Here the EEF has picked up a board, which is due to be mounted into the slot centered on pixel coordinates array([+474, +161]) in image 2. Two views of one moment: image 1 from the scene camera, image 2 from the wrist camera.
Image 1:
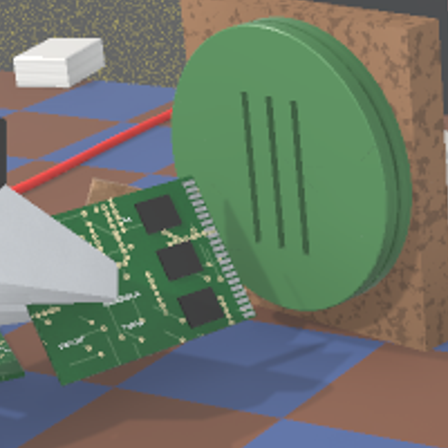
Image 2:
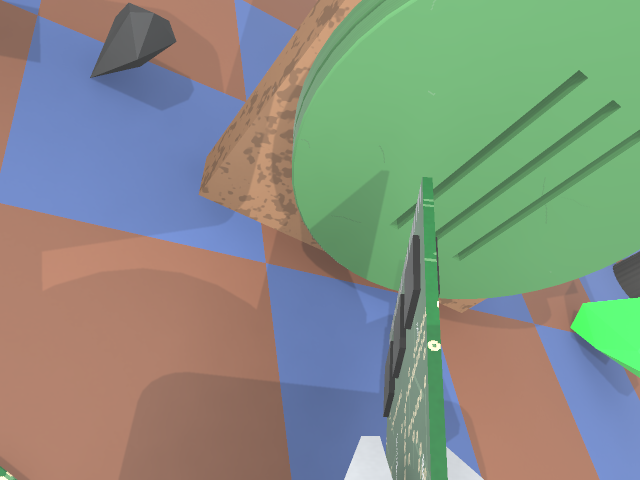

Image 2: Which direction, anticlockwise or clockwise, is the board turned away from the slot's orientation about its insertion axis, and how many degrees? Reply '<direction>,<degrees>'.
anticlockwise,34
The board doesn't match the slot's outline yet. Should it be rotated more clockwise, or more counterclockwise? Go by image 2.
It should be rotated more clockwise.
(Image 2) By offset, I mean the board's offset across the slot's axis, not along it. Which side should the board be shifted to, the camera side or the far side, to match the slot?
The camera side, 11 mm.
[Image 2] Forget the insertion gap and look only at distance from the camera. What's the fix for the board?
Move it toward the camera.
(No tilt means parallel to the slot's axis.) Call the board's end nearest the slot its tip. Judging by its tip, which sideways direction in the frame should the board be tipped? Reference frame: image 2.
Left
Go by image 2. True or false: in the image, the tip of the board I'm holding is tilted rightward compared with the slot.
True
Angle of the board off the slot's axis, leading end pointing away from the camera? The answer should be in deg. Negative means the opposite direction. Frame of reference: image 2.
7
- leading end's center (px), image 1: [223, 246]
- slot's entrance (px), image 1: [251, 168]
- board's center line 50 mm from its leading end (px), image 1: [65, 297]
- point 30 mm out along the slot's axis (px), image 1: [171, 198]
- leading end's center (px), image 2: [407, 267]
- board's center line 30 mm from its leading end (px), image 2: [407, 418]
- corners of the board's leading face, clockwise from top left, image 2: [422, 177], [432, 178], [397, 333], [389, 332]
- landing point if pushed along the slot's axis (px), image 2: [400, 218]
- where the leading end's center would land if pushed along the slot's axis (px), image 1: [255, 232]
